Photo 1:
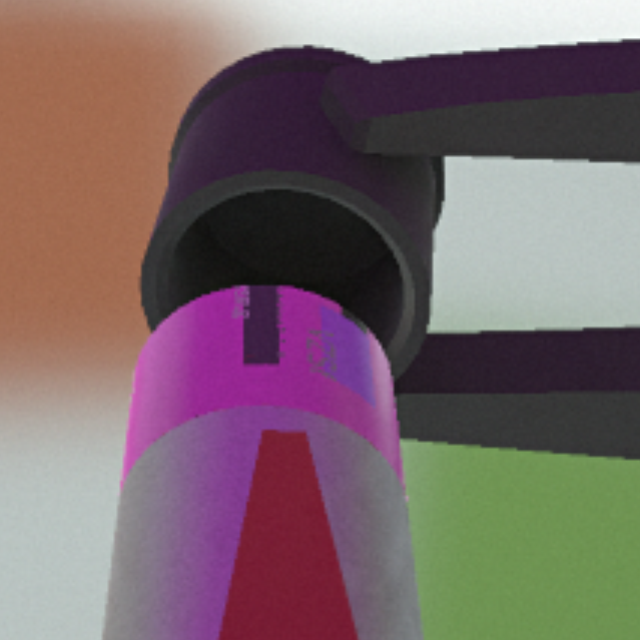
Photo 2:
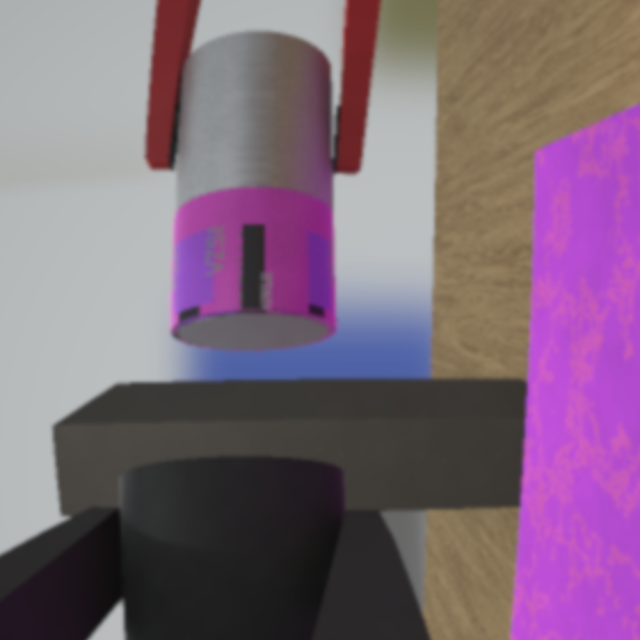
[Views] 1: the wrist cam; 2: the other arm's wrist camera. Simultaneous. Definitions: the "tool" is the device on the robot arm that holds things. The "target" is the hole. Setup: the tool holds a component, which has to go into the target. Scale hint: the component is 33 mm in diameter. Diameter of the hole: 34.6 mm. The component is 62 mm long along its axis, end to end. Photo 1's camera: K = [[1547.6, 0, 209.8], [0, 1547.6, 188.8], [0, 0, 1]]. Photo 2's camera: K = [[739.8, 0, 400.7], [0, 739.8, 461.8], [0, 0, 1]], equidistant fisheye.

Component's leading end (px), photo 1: (262, 391)
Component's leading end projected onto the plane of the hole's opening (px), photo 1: (284, 272)

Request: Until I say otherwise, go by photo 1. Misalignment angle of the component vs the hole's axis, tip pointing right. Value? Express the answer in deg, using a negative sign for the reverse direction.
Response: -6.4

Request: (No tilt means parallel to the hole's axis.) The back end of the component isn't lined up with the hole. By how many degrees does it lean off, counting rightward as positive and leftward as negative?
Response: +6.4°
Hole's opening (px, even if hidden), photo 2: (232, 477)
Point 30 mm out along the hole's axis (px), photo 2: (230, 327)
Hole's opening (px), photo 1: (283, 298)
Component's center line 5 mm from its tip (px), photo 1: (262, 416)
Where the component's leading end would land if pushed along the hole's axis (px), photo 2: (256, 476)
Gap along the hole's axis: 28.4 mm
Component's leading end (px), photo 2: (253, 333)

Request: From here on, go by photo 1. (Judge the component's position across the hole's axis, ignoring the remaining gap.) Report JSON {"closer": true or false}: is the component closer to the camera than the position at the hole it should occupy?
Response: {"closer": true}

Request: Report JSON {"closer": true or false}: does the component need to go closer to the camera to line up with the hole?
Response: {"closer": false}
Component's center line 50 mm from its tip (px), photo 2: (256, 113)
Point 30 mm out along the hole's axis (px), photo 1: (260, 427)
